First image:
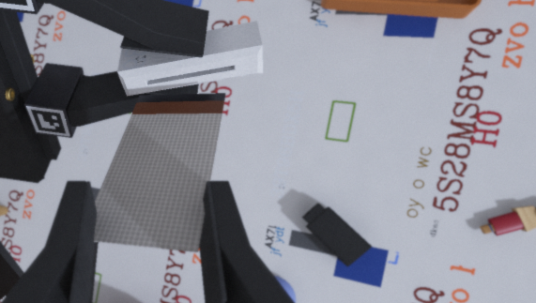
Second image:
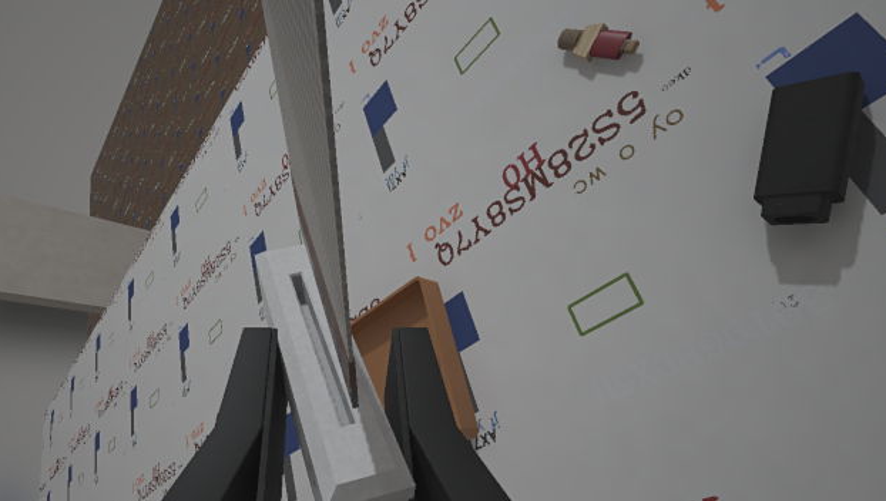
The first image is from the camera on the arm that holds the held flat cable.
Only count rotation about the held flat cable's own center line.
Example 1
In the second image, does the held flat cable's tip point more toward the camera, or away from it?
Away
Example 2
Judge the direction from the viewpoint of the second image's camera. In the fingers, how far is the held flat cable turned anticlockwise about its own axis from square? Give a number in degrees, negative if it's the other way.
12.8
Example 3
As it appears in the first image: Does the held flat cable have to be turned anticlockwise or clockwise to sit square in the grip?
Clockwise
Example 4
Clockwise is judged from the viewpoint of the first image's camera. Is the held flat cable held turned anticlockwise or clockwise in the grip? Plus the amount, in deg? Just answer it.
Anticlockwise, 12.8°
